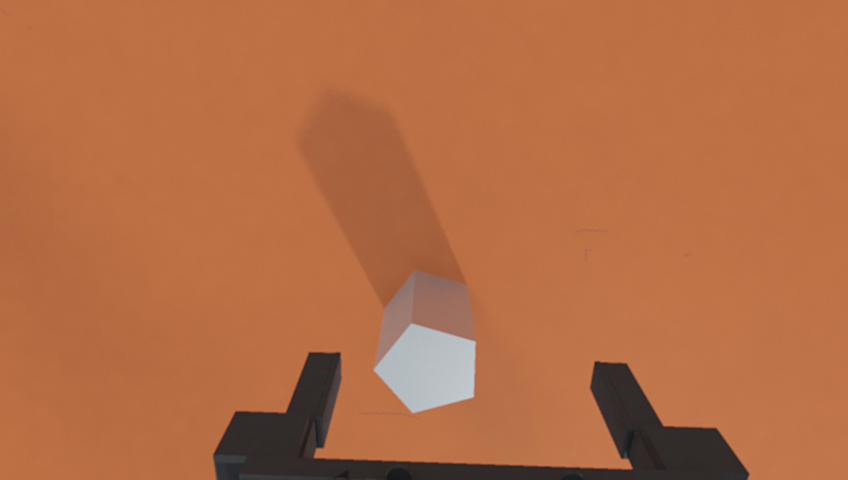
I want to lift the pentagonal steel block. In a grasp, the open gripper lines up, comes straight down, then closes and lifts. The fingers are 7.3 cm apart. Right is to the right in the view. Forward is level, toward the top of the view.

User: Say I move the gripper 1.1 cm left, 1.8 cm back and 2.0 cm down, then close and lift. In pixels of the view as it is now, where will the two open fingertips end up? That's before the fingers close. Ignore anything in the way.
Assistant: (320, 376) and (536, 384)

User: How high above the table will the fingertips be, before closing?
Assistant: 4.8 cm

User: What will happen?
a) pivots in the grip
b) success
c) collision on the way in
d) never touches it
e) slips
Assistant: d

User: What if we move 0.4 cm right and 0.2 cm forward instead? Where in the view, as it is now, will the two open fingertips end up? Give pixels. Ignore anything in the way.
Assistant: (355, 360) and (606, 369)

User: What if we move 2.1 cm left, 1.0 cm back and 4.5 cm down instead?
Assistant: (307, 318) and (500, 325)
